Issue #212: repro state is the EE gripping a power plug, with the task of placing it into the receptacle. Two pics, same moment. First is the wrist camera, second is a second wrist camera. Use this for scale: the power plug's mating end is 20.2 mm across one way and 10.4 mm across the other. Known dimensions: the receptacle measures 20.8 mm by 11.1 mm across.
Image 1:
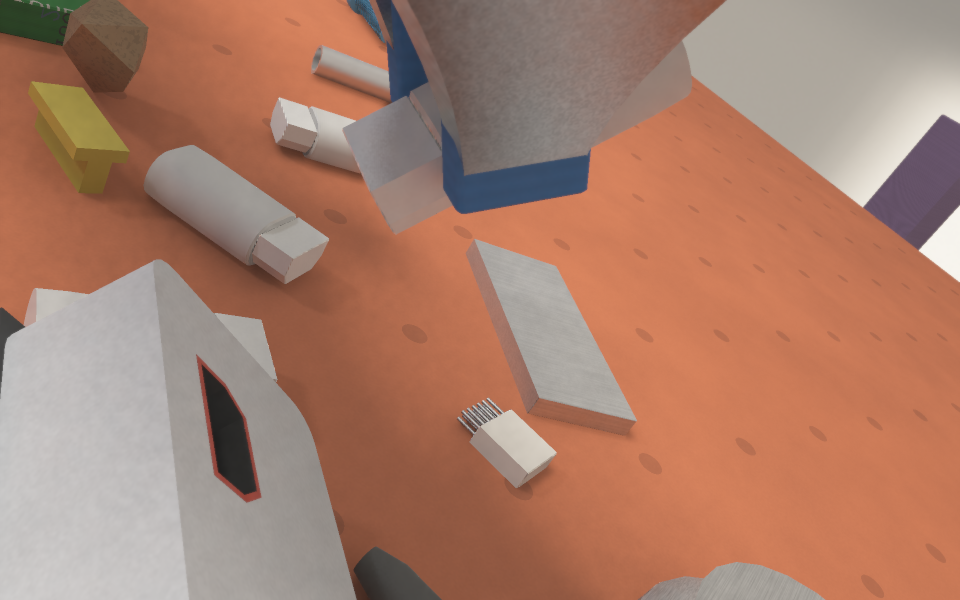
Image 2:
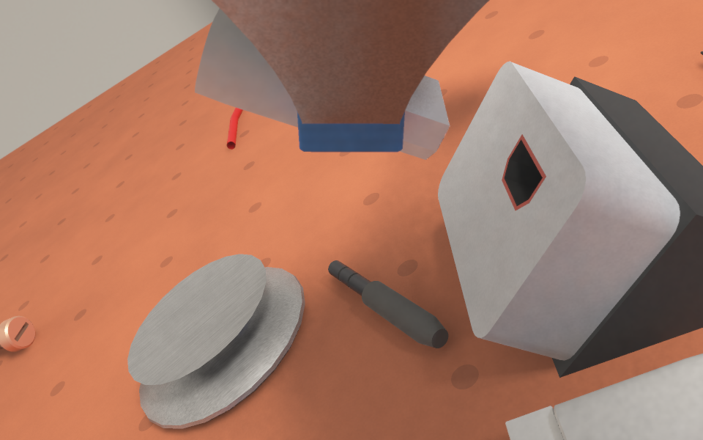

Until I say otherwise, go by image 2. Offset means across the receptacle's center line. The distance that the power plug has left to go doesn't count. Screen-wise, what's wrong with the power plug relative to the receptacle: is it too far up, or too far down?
It's too far up on the screen.
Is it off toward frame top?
Yes
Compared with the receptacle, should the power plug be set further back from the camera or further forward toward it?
Further back
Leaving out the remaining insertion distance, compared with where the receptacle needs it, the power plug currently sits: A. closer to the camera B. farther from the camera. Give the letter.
A
